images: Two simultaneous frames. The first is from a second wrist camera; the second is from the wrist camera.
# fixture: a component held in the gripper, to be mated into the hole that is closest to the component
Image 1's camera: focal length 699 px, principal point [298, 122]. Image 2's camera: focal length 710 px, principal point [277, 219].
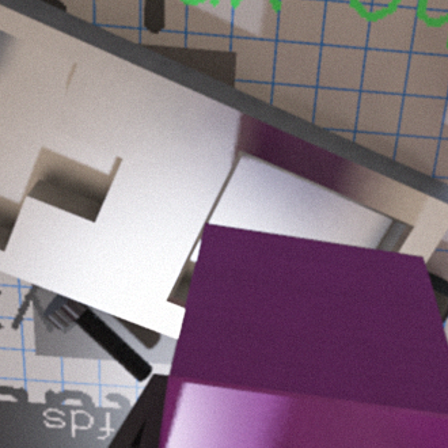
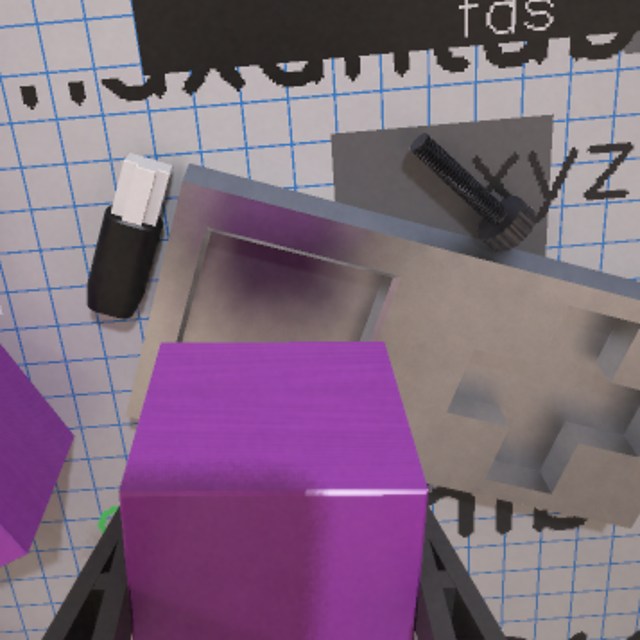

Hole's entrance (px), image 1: [286, 264]
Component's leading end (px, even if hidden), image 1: [295, 326]
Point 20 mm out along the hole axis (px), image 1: [286, 310]
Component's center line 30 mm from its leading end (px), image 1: [294, 432]
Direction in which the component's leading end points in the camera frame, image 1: [0.00, -0.39, 0.92]
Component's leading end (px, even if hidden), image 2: [272, 434]
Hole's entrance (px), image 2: [278, 337]
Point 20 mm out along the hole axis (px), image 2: [278, 381]
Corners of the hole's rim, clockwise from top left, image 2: [210, 233], [394, 280], [337, 430], [168, 391]
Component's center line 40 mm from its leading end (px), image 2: [273, 582]
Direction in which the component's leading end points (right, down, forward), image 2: [-0.01, -0.35, 0.94]
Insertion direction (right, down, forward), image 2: [-0.01, -0.37, 0.93]
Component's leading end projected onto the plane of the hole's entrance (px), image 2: [272, 354]
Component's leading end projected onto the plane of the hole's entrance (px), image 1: [295, 249]
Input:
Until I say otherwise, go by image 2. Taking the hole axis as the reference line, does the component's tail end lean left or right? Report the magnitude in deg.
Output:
0 degrees
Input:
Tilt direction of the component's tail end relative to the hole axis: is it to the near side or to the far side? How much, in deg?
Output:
Near side, 1 degree
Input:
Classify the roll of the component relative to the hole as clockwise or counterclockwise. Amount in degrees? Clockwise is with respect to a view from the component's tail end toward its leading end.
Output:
Counterclockwise, 16 degrees
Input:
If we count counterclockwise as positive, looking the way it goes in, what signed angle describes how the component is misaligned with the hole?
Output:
16°
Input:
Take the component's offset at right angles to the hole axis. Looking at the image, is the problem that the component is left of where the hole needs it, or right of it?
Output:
It's left of it.
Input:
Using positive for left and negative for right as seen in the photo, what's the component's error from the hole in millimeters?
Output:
+1 mm
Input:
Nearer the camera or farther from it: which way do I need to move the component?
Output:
Nearer the camera.
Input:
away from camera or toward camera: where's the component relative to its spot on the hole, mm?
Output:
away from camera, 5 mm
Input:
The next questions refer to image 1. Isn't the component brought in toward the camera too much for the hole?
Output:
Yes
